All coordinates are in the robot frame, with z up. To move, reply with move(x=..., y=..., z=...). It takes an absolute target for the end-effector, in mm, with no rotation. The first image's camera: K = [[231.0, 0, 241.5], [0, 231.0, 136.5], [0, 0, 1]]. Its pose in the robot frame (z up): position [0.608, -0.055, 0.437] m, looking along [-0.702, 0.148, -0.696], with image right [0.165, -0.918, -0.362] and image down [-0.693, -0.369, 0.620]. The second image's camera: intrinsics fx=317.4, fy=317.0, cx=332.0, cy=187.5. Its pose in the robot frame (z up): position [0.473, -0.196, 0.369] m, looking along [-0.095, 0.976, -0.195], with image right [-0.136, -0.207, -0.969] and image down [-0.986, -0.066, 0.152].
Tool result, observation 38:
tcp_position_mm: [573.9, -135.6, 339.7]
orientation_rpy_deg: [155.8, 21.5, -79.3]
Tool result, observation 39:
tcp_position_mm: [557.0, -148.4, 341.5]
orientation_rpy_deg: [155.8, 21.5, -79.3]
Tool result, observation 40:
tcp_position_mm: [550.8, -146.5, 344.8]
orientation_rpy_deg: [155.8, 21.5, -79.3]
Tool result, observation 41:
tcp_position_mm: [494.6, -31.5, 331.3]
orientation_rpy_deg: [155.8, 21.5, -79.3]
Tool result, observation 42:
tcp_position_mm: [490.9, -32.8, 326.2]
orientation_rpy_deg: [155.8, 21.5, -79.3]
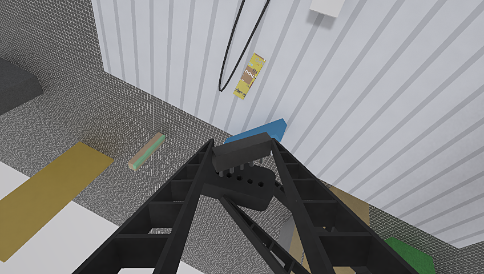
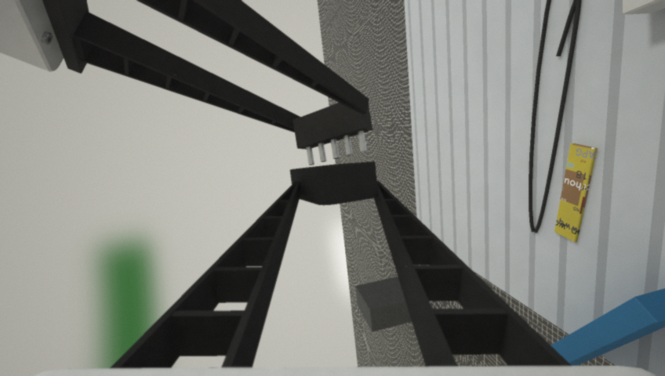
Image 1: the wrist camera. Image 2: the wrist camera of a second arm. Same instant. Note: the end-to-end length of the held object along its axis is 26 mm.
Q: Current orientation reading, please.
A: [155.8, 21.5, -79.3]
